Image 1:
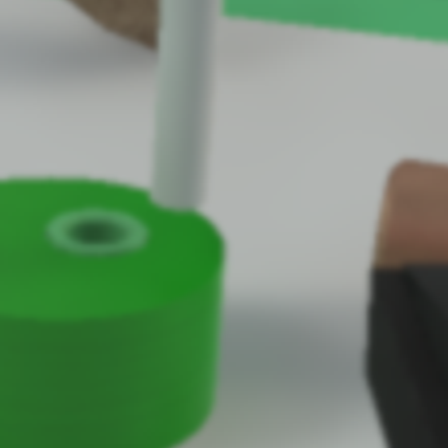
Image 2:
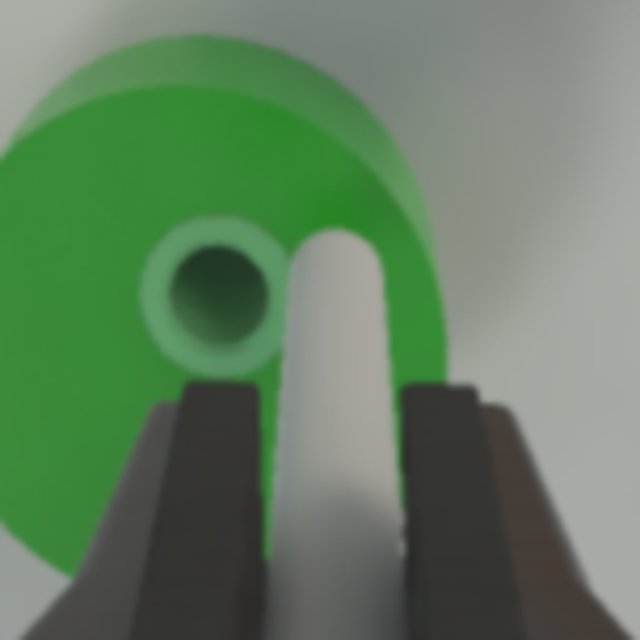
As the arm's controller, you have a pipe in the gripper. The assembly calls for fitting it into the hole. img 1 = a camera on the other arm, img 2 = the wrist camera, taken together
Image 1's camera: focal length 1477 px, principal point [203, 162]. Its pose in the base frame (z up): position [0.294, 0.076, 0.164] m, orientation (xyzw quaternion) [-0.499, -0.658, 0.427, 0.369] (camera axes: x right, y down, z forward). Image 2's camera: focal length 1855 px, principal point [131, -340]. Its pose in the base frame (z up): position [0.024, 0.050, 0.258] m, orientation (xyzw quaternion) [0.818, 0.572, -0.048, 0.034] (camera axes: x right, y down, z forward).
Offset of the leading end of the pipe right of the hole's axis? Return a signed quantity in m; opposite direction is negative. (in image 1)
+0.0129
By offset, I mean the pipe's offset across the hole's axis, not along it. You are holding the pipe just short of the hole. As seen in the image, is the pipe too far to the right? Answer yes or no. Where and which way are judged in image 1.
Yes
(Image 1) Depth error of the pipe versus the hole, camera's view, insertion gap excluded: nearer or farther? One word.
nearer
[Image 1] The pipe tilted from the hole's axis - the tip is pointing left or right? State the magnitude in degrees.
0°
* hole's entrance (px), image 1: [97, 229]
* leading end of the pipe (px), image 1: [178, 198]
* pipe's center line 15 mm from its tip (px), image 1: [184, 109]
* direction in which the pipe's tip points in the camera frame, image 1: [-0.07, 0.93, 0.37]
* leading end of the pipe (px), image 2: [336, 277]
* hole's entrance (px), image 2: [218, 297]
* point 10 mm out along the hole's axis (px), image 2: [211, 332]
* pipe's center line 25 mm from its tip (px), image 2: [335, 372]
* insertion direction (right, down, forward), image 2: [0.12, 0.00, 0.99]
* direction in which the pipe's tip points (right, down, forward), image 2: [0.11, 0.00, 0.99]
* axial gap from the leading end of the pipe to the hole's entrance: 0.0074 m
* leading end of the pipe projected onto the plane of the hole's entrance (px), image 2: [336, 253]
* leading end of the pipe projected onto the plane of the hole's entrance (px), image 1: [176, 240]
